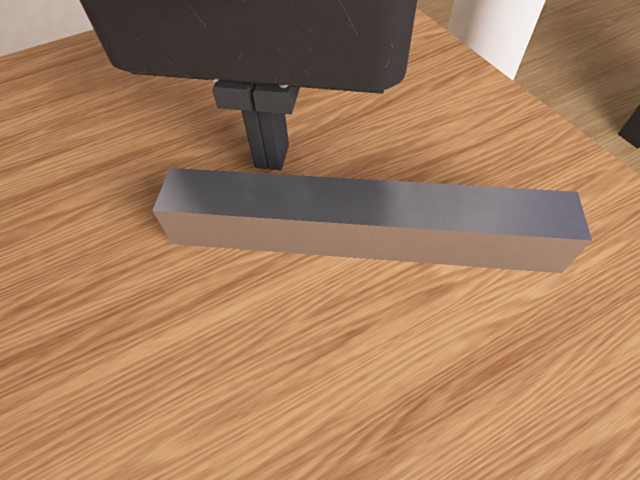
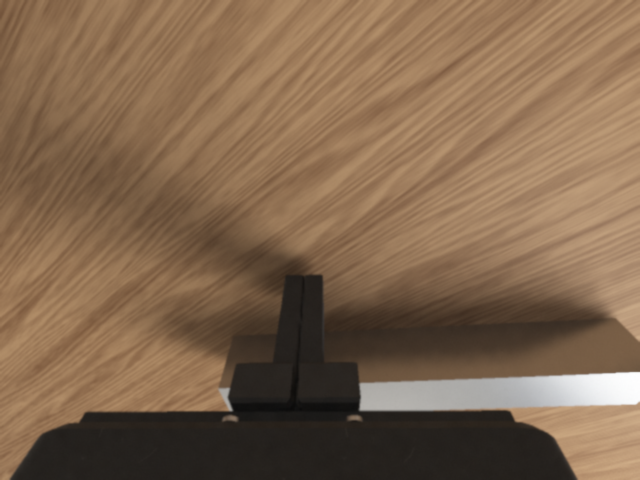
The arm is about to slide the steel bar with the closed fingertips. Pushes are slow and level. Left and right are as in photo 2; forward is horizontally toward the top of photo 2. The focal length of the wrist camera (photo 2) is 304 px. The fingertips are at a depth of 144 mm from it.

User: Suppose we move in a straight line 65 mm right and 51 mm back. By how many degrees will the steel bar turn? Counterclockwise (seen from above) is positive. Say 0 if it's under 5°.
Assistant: 9
